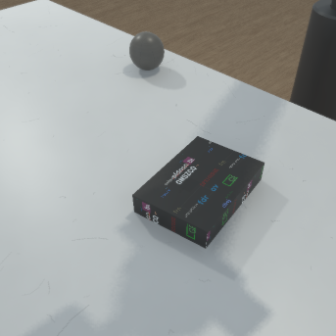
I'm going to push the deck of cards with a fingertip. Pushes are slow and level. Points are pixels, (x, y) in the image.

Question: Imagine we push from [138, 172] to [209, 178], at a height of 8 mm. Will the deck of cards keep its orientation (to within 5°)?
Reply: No.
